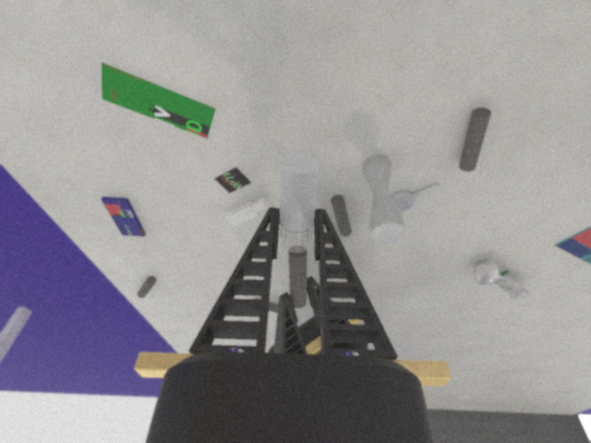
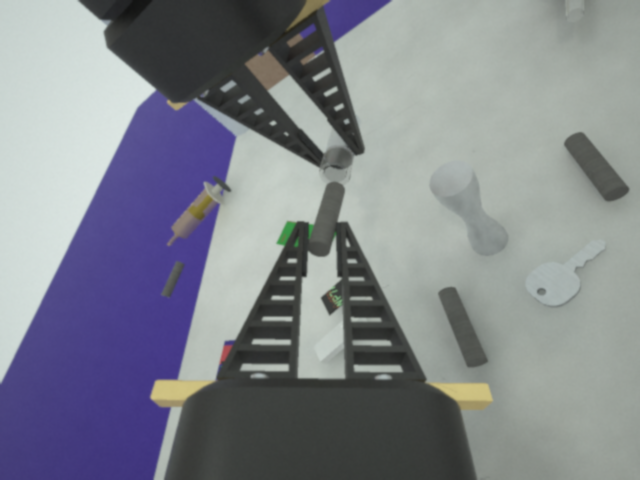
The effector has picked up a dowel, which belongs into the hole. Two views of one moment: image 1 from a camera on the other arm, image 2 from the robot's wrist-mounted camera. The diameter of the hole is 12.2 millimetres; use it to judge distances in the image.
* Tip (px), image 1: (297, 251)
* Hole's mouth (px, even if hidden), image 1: (296, 241)
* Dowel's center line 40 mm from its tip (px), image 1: (298, 300)
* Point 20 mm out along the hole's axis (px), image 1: (295, 266)
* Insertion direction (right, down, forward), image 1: [0.02, -0.77, -0.64]
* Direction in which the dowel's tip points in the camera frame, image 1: [-0.01, -0.82, -0.58]
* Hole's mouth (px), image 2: (334, 174)
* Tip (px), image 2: (335, 189)
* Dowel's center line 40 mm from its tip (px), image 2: (319, 246)
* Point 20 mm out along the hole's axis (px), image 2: (327, 201)
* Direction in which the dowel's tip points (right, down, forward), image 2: [0.21, -0.73, 0.65]
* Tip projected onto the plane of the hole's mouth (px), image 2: (338, 177)
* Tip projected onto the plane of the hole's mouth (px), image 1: (298, 238)

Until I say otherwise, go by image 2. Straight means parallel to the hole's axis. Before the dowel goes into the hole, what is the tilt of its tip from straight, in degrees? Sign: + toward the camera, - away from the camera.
-4.4°

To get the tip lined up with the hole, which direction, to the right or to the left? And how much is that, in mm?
Left, 2.2 mm

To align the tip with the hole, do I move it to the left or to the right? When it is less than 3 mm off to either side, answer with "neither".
neither

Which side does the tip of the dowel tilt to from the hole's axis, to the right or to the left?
Right

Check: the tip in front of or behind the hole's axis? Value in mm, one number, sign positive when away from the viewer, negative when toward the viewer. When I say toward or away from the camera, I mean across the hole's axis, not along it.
1.0

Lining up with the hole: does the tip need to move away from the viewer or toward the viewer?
Toward
